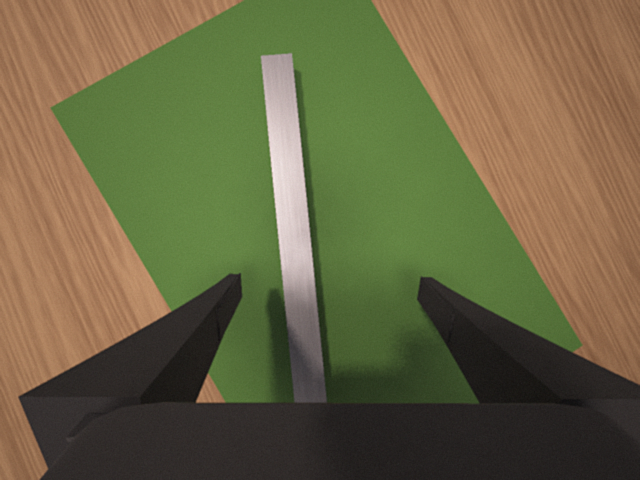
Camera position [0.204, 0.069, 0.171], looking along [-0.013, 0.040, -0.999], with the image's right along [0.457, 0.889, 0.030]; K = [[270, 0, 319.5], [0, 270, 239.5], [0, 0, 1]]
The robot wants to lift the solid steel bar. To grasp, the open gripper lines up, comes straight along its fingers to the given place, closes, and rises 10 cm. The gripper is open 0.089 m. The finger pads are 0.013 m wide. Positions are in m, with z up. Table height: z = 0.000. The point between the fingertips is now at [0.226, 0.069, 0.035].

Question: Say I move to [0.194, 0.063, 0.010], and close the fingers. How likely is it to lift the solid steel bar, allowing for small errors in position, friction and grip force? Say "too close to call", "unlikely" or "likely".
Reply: likely

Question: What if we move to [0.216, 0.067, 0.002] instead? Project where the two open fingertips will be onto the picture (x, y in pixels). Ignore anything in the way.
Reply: [246, 264] and [388, 267]

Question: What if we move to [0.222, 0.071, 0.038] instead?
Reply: [240, 277] and [421, 280]

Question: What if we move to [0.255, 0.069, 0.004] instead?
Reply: [277, 321] and [421, 323]

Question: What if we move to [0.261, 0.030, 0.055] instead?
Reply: [184, 409] and [396, 410]
